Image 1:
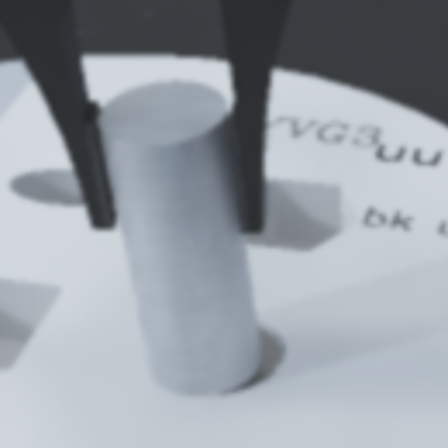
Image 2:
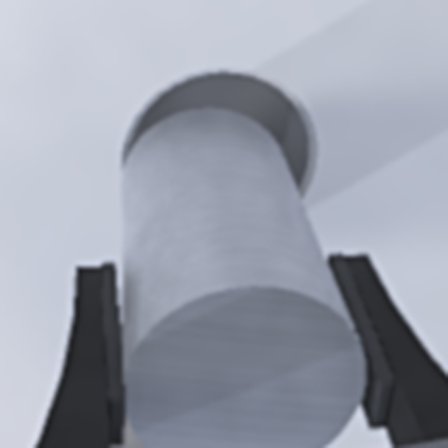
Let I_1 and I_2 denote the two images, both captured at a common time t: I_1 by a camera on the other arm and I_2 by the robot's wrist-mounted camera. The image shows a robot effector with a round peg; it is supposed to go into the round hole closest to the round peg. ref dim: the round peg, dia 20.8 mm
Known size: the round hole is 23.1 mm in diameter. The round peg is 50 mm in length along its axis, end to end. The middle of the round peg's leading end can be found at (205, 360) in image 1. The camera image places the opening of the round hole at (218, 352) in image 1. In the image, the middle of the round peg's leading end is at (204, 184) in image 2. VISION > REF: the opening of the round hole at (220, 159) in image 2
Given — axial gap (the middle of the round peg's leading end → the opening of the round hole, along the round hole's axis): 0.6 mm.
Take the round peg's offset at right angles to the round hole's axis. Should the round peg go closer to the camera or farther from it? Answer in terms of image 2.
Closer
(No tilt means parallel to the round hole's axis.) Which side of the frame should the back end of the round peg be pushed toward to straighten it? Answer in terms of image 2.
Right
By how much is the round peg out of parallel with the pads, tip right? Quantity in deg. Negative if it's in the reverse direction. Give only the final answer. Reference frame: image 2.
2
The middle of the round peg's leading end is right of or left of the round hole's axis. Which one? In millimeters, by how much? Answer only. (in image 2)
2.9 mm left
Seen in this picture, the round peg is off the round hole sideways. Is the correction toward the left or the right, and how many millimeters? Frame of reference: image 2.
Toward the right, 2.9 mm
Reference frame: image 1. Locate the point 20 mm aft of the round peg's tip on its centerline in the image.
(189, 267)
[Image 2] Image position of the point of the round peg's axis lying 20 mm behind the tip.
(217, 250)
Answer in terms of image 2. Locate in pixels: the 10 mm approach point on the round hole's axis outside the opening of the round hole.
(231, 188)
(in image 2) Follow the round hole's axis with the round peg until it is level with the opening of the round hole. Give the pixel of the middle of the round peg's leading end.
(203, 182)
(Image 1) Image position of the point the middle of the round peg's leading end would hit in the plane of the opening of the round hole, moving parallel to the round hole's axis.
(205, 363)
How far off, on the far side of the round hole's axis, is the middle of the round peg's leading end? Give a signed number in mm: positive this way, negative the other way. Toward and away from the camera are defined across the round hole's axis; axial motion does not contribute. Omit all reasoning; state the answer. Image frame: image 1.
-2.7
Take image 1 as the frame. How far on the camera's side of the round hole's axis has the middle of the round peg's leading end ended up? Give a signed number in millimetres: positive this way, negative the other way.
2.7
